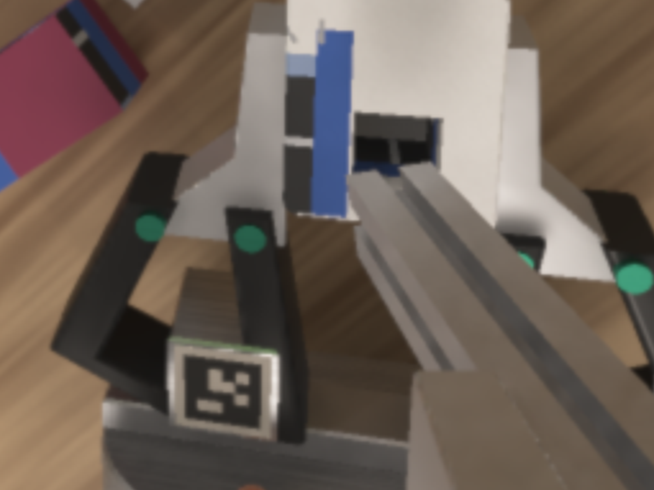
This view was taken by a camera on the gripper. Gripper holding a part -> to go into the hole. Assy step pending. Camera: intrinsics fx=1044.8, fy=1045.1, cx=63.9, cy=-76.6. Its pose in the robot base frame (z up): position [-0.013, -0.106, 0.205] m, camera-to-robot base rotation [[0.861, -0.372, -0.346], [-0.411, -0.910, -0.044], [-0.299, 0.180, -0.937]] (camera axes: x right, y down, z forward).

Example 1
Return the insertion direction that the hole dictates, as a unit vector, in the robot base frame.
[-0.05, 0.01, -1.00]
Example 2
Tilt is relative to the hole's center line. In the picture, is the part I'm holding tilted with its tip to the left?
Yes
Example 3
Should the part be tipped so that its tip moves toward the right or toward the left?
Its tip should move toward the right.
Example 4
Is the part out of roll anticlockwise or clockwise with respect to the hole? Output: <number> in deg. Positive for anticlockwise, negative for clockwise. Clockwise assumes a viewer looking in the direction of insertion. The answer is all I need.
+10
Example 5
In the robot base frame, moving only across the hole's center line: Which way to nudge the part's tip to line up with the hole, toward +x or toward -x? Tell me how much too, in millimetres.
1.6 mm +x
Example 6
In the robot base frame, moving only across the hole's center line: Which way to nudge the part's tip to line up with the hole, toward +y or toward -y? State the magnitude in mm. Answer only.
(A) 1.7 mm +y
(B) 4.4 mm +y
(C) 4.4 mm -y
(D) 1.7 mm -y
A
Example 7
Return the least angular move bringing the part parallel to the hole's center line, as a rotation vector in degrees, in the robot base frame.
[0, -13, 0]
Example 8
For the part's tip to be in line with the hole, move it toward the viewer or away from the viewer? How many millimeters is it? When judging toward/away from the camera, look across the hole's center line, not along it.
2.1 mm toward
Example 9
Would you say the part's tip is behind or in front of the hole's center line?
Behind
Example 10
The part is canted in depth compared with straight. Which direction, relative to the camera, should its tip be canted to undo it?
Toward the camera
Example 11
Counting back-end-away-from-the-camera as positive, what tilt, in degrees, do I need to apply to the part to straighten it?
3 degrees
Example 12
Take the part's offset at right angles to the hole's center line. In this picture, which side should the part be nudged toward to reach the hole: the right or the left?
It should be nudged toward the right.
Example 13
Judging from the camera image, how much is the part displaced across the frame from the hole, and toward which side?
1.1 mm toward the left
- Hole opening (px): (396, 155)
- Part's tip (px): (393, 209)
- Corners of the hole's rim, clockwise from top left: (354, 111), (443, 118), (438, 199), (351, 191)
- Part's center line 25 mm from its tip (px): (464, 303)
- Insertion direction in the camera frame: [0.25, -0.17, 0.95]
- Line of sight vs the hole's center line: 22°
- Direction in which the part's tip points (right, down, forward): [0.05, -0.09, 1.00]
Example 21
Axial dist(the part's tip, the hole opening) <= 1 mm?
No
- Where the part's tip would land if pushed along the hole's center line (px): (389, 170)
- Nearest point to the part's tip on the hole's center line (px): (401, 192)
